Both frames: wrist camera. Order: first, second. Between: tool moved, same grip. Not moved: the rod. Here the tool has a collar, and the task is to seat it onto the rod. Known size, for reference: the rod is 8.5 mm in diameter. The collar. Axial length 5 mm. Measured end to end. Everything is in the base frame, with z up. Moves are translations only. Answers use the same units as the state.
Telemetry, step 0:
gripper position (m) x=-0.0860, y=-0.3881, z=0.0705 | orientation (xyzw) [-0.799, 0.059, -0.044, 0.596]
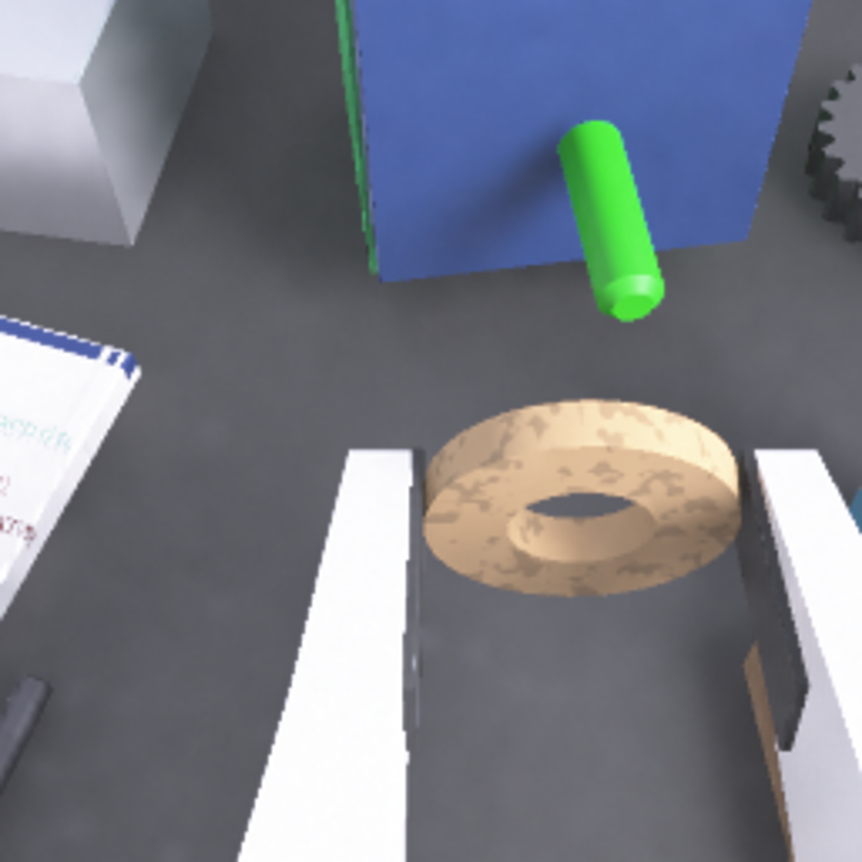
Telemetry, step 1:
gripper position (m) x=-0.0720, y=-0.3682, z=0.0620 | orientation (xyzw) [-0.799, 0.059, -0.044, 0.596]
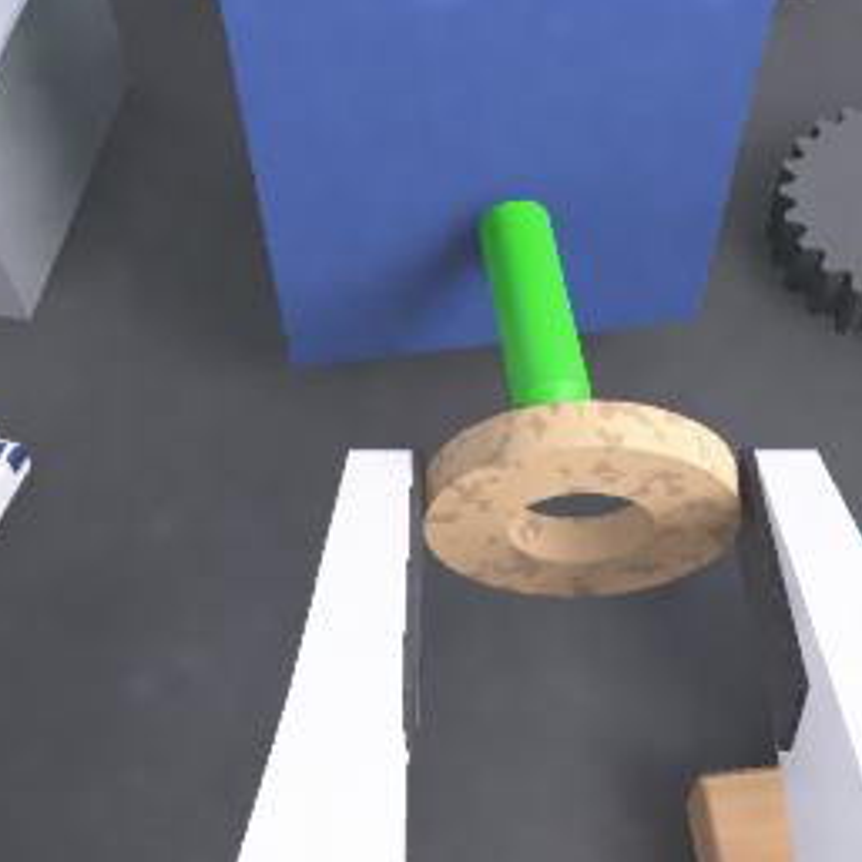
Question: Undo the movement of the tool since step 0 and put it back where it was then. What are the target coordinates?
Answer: x=-0.0860, y=-0.3881, z=0.0705
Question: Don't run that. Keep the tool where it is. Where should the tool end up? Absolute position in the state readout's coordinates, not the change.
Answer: x=-0.0720, y=-0.3682, z=0.0620
